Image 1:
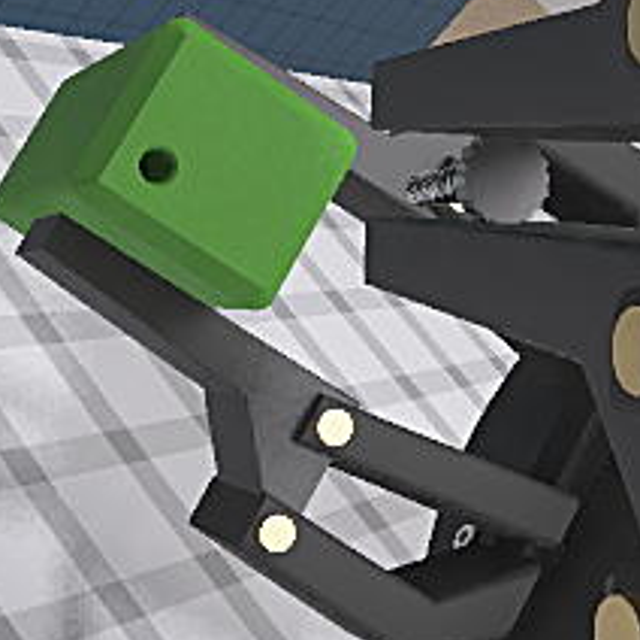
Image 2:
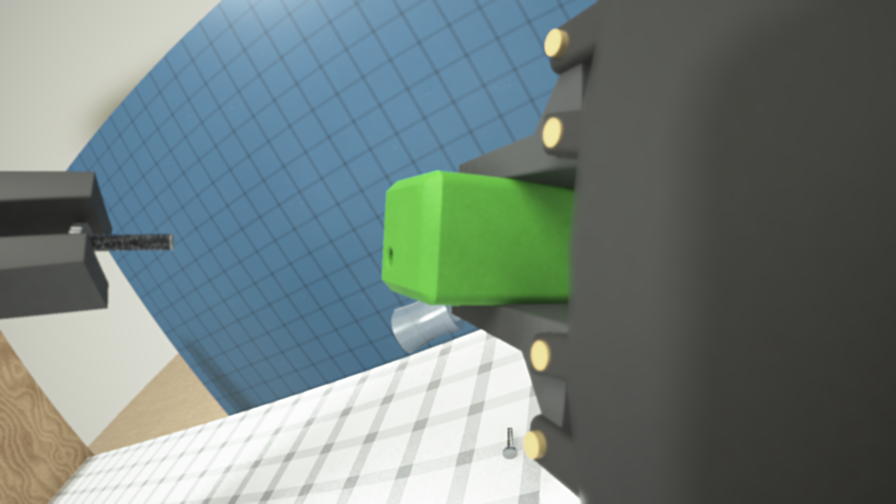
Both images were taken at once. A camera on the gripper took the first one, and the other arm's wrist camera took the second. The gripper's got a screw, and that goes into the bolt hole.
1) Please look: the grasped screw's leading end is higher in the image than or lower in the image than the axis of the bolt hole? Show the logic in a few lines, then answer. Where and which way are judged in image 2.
Tip at [172, 241], bolt hole at [389, 257]
Gap along the axis ≈ 43.0 mm
Pushed straight in, it lands at [409, 251]
Its miss has a component of 6.9 px up in the image
Scale that way ≈ 5.05 px/mm
Offset = 6.9 / 5.05 = 1.4 mm
Answer: Higher
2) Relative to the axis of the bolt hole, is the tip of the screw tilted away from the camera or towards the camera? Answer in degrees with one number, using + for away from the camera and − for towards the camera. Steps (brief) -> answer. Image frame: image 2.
If it were straight, the screw would be seen about 97° from end-on
It's seen about 101° from end-on
Its tail end leans 101 - 97 = 4° away from the camera, so its tip points towards the camera
Answer: -4
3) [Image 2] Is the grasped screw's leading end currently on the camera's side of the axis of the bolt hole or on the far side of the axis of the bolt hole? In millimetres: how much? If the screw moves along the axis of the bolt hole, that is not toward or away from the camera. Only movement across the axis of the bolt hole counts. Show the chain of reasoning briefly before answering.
Image 2: tip at [172, 241], bolt hole at [389, 257]
Image 1: tip at [420, 190], bolt hole at [157, 166]
Let g be the gap along the axis, d the offset away from image 2's camera, and s the offset downward in image 2
s ≈ -1.4 mm
In image 2 it looks 37.2 mm out along the axis: 0.95 g + 0.3 d = 37.2
In image 1 it looks 21.6 mm out along the axis: 0.28 g - 0.69 d - 0.67 s = 21.6
Solving: g = 43.1 mm, d = -12.5 mm
Answer: 12.5 mm to the camera's side
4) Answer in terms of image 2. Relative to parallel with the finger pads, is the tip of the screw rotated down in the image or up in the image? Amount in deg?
4° down
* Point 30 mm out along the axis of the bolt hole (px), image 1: [247, 143]
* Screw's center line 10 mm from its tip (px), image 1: [464, 184]
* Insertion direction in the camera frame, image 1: [-0.43, 0.04, 0.90]
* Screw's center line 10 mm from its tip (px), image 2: [118, 242]
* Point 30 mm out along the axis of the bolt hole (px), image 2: [244, 252]
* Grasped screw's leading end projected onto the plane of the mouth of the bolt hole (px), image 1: [253, 210]
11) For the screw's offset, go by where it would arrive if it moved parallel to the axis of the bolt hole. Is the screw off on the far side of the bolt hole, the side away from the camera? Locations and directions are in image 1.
Yes
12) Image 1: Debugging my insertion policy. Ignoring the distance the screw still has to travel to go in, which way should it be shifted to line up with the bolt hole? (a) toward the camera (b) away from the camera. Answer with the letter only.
a
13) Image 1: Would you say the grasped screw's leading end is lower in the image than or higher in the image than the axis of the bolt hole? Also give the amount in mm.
6.8 mm lower
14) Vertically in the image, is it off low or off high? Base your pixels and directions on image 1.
Low
